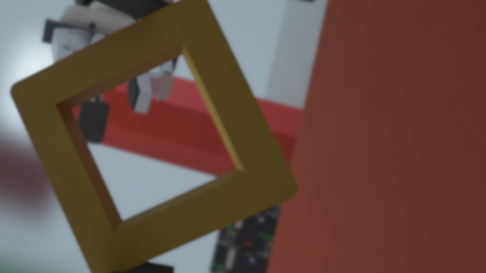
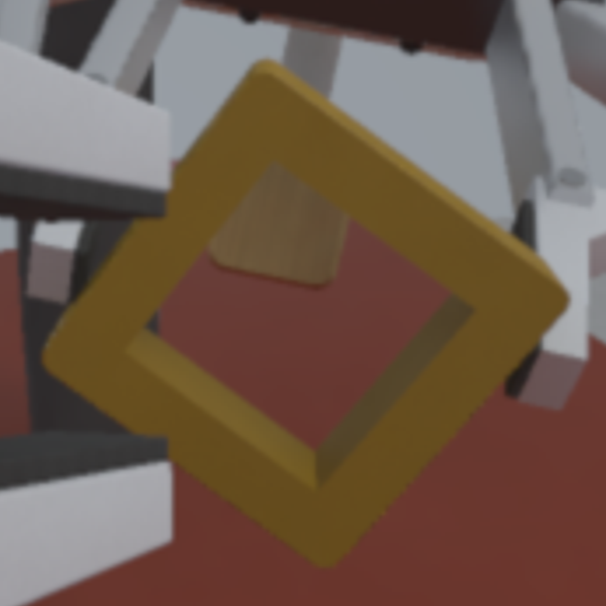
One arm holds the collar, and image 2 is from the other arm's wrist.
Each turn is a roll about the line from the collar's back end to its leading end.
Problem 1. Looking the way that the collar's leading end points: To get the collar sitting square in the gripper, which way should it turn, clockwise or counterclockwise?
Clockwise

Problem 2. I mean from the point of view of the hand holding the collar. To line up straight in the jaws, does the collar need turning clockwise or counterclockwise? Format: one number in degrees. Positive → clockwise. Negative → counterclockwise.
25.0
